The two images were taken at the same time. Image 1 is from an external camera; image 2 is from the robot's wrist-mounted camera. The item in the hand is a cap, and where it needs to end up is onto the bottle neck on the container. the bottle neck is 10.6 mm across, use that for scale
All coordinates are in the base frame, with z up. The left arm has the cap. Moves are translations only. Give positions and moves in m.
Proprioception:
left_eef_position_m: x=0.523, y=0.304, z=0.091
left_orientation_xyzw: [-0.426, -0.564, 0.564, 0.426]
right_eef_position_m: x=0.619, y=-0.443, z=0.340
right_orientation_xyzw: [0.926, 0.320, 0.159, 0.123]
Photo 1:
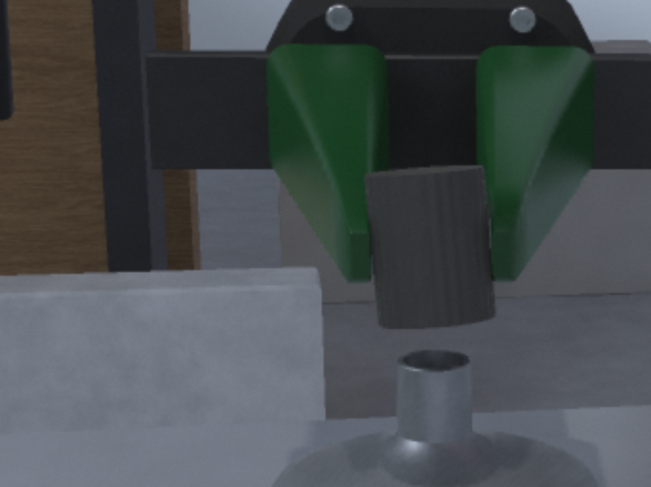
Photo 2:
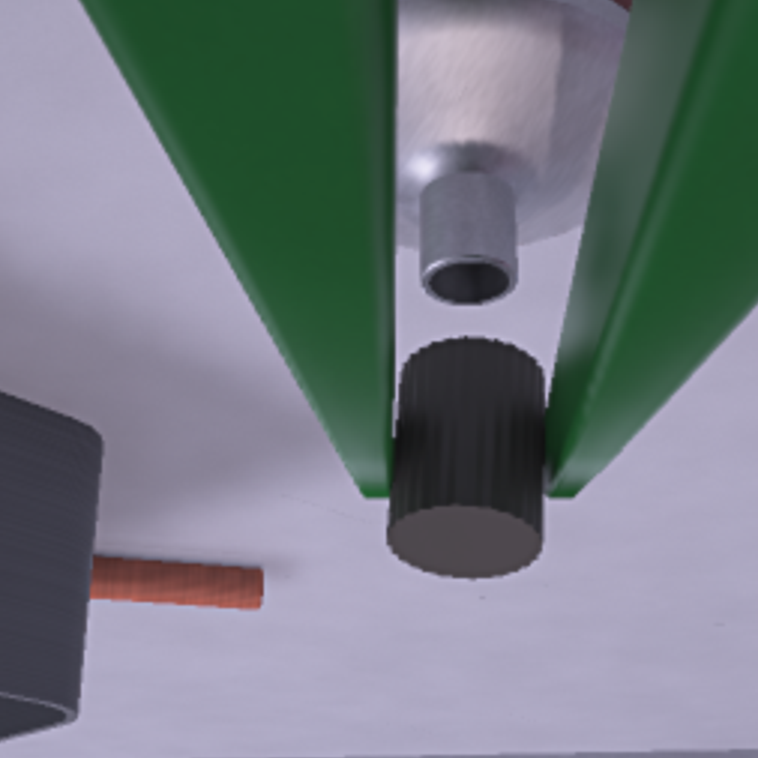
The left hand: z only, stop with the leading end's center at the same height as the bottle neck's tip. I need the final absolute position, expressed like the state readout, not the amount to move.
x=0.523, y=0.304, z=0.083
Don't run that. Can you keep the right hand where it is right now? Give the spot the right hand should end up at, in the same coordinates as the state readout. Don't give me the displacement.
x=0.619, y=-0.443, z=0.340
